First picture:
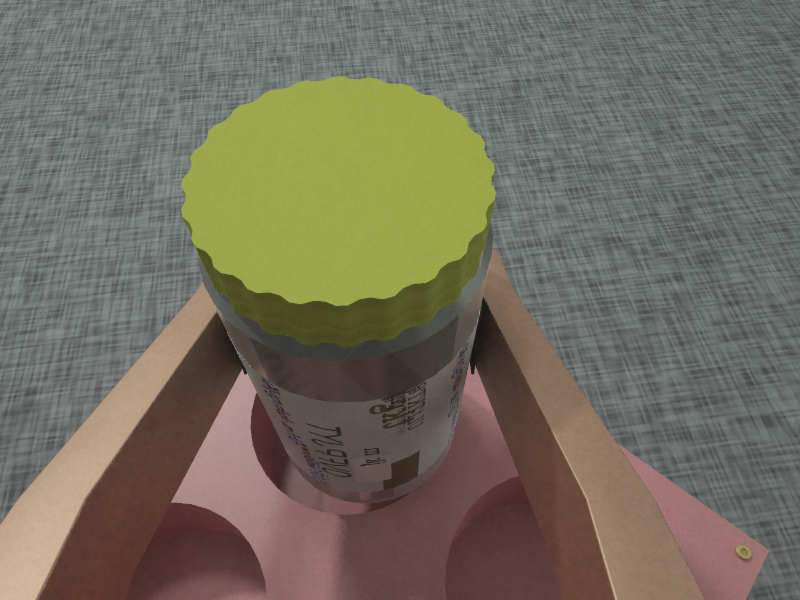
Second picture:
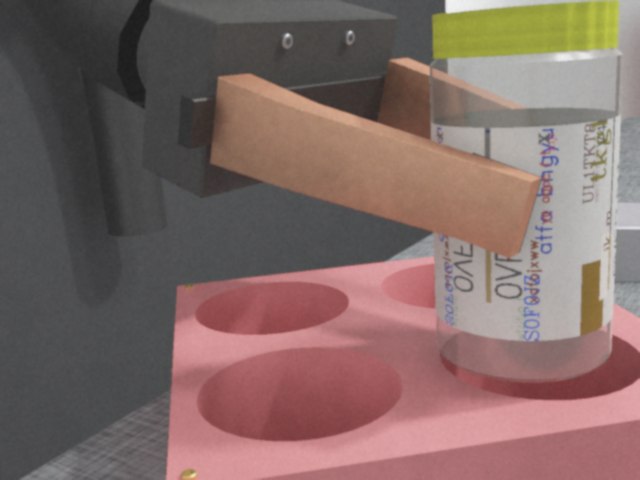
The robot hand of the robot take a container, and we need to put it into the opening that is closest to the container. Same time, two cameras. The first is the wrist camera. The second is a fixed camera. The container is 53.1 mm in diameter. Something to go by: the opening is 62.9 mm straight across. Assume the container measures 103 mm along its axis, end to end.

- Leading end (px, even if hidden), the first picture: [368, 416]
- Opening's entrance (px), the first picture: [350, 412]
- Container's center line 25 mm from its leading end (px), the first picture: [364, 382]
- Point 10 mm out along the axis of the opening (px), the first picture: [348, 399]
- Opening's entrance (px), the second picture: [538, 354]
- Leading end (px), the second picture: [521, 348]
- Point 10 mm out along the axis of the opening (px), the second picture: [539, 325]
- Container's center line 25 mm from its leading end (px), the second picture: [521, 273]
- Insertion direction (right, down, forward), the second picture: [0.07, 0.97, 0.25]
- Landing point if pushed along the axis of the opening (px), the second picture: [521, 359]
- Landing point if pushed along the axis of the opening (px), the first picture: [369, 421]
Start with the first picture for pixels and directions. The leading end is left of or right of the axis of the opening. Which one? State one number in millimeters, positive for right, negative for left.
5.5
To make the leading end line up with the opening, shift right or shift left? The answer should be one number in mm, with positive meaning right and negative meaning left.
-5.5
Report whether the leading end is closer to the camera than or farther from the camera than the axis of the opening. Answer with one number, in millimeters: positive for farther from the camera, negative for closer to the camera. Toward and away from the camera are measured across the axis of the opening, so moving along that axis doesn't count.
-4.3
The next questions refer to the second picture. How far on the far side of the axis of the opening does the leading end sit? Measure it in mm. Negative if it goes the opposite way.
-4.3
